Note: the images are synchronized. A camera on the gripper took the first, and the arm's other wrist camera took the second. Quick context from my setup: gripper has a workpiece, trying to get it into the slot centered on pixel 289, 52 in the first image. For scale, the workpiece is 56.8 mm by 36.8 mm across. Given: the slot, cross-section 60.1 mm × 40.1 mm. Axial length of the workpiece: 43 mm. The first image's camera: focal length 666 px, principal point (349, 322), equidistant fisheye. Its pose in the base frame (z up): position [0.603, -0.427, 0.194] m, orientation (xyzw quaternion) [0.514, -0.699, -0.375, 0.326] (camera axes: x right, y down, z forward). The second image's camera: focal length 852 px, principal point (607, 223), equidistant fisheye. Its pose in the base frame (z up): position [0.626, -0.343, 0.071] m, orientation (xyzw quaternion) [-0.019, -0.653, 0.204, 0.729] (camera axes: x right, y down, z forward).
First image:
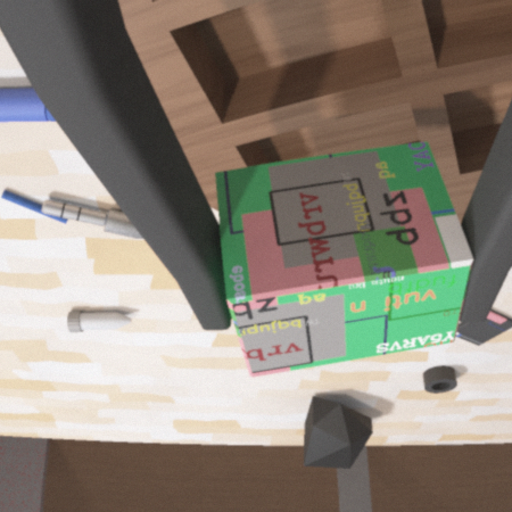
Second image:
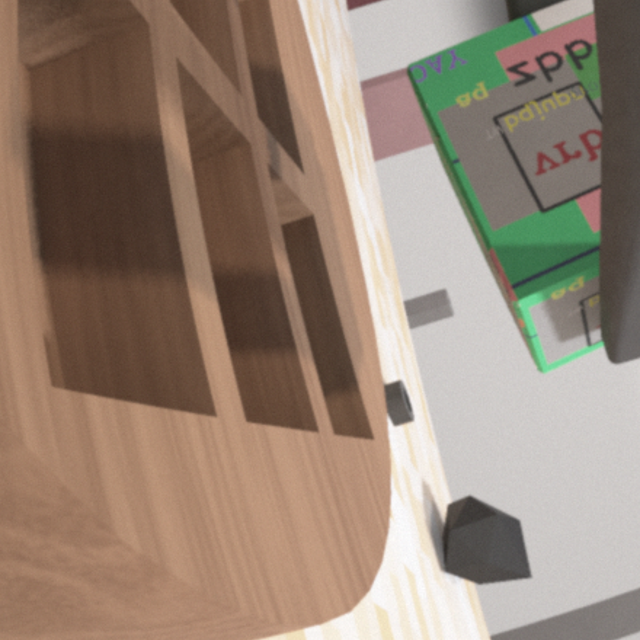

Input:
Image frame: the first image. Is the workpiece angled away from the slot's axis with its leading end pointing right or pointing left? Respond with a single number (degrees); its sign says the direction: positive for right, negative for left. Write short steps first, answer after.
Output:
Leading end at (324, 200)
30 mm back along its center line: (344, 284)
If it were straight, that would be at (330, 288)
The difference has a component of 13.7 px right
At about 3.89 px/mm, that's 13.7 / 3.89 = 3.5 mm
Its rear end leans asin(3.5 / 30) = 7° that way, so its leading end points left
So: -7
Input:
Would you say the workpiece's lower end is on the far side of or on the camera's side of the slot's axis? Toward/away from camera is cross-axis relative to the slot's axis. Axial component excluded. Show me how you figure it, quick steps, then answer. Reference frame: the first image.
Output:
The first image: leading end at (324, 200), slot at (289, 52)
The second image: leading end at (471, 222), slot at (245, 257)
Let g be the gap along the axis, d the offset away from the first image's camera, and s the offset to the right in the first image
s ≈ 8.3 mm
In the first image it looks 42.0 mm out along the axis: 0.59 g + 0.81 d - 0.03 s = 42.0
In the second image it looks 44.1 mm out along the axis: 0.96 g + 0.22 d + 0.15 s = 44.1
Solving: g = 39.2 mm, d = 23.6 mm
So: far side
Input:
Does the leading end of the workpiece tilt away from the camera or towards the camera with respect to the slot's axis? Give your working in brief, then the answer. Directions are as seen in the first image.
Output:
If it were straight, the workpiece would be seen about 49° from end-on
It's seen about 47° from end-on
Its rear end leans 49 - 47 = 2° towards the camera, so its leading end points away from the camera
So: away
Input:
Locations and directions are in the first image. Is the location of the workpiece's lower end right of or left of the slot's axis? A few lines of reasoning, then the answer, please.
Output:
Leading end at (324, 200), slot at (289, 52)
Gap along the axis ≈ 39.0 mm
Pushed straight in, it lands at (319, 109)
Its miss has a component of 27.1 px right
Scale that way ≈ 3.25 px/mm
Offset = 27.1 / 3.25 = 8.3 mm
So: right
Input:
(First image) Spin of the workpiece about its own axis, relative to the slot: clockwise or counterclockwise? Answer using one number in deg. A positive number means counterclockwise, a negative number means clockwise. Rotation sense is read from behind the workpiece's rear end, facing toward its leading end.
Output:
-15
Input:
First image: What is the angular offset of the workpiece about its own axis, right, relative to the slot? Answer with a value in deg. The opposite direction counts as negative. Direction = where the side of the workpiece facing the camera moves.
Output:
15
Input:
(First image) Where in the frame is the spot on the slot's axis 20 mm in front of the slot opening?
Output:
(290, 94)
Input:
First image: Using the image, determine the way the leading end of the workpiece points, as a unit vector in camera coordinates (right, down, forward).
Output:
[-0.19, -0.83, 0.53]
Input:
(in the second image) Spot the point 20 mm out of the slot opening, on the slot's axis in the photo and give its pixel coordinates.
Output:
(353, 222)
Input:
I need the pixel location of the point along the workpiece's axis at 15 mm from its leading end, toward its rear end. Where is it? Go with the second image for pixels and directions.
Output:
(539, 192)
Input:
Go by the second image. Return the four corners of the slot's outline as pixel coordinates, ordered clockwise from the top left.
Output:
(175, 55), (250, 143), (319, 432), (246, 422)
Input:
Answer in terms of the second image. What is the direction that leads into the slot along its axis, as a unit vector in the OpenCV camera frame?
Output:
[-0.94, 0.29, -0.15]
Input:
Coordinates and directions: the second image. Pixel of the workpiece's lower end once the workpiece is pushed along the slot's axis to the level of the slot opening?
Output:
(286, 280)
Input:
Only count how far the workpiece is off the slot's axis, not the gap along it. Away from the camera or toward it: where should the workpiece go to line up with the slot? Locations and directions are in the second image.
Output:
Toward it
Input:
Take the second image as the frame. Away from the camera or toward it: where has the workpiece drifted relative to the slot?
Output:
Away from it
